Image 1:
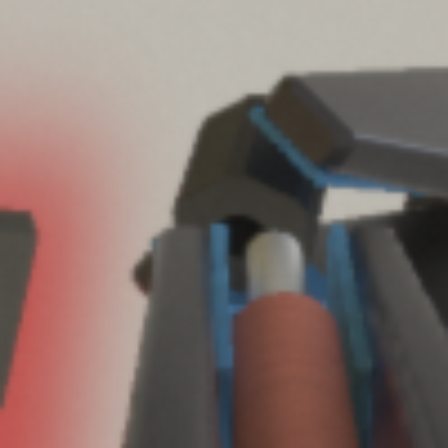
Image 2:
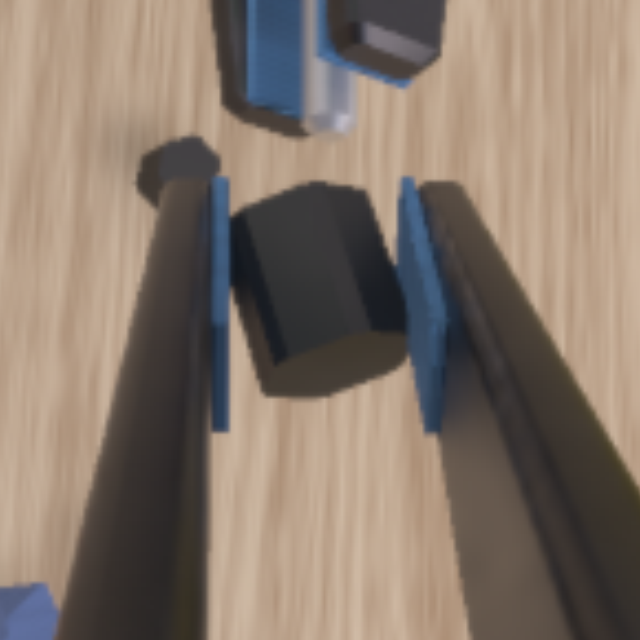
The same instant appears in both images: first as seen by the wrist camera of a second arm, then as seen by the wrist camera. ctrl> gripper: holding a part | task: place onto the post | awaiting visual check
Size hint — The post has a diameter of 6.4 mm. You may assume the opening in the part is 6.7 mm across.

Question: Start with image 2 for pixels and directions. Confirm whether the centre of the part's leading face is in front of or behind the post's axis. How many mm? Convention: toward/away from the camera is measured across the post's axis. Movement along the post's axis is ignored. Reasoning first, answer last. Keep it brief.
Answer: Image 2: leading end at [292, 219], post at [329, 136]
Image 1: leading end at [241, 236], post at [273, 251]
Let g be the gap along the axis, d the offset away from image 2's camera, and s the offset to the right in image 2
s ≈ -4.2 mm
In image 2 it looks 9.4 mm out along the axis: 0.9 g + 0.44 d + 0.01 s = 9.4
In image 1 it looks -3.7 mm across the axis (right is positive): -0.7 d + 0.71 s = -3.7
Solving: g = 10.0 mm, d = 1.0 mm
Answer: Behind, 1.0 mm
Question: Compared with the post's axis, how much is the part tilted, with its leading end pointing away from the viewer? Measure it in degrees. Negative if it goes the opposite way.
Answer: 1
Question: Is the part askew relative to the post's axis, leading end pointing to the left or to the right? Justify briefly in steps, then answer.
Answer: Leading end at [292, 219]
10 mm back along its center line: [317, 297]
If it were straight, that would be at [292, 301]
The difference has a component of 25.4 px to the right
At about 8.99 px/mm, that's 25.4 / 8.99 = 2.8 mm
Its tail end leans asin(2.8 / 10) = 16° that way, so its leading end points to the left
Answer: Left
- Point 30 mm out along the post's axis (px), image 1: [262, 154]
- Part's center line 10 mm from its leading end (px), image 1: [253, 190]
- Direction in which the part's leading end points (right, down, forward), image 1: [-0.19, 0.61, -0.77]
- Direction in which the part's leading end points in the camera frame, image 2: [-0.25, -0.86, 0.43]
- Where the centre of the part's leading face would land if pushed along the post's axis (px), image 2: [293, 139]
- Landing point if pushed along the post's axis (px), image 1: [243, 272]
